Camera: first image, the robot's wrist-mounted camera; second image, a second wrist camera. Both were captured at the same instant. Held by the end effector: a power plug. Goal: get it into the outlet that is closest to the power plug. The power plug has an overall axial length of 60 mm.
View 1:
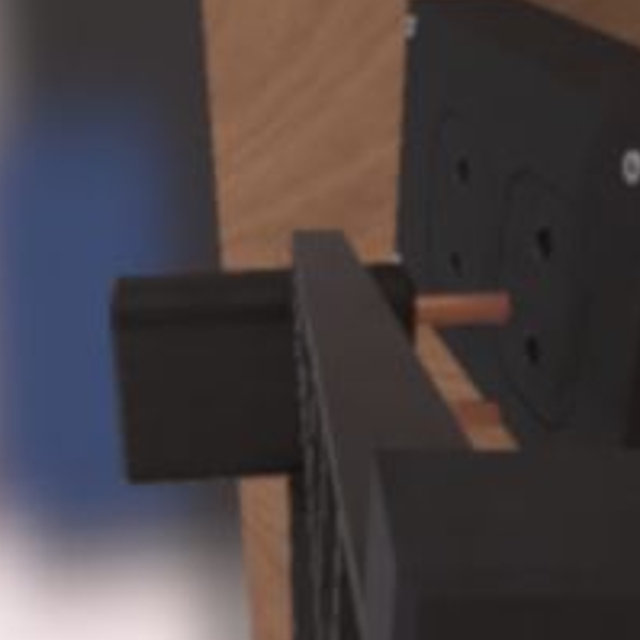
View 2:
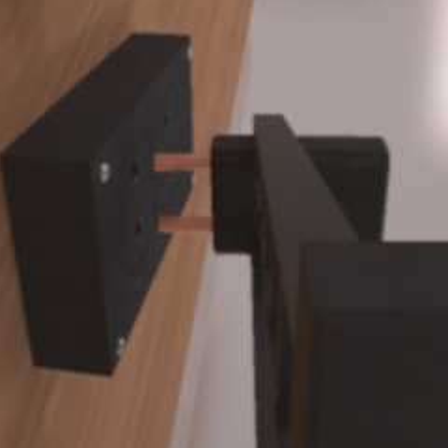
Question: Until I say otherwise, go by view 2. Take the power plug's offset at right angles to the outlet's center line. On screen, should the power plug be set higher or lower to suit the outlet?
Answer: lower
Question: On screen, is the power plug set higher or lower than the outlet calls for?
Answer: higher
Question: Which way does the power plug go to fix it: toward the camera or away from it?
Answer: Away from the camera, 9.1 mm.
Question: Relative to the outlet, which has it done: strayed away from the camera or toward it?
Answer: toward
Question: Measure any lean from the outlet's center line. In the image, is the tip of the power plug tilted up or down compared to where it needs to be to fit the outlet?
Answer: down
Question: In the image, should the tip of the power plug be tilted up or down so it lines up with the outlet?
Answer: up
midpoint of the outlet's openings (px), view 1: (536, 298)
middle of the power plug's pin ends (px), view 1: (503, 360)
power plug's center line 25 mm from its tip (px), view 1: (344, 369)
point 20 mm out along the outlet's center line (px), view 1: (416, 308)
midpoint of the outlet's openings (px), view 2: (137, 201)
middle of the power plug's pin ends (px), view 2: (156, 193)
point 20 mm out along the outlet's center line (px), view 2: (206, 207)
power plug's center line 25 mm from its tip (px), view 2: (248, 195)
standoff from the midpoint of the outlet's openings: 7.5 mm
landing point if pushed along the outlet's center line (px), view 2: (129, 191)
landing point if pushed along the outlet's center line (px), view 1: (548, 356)
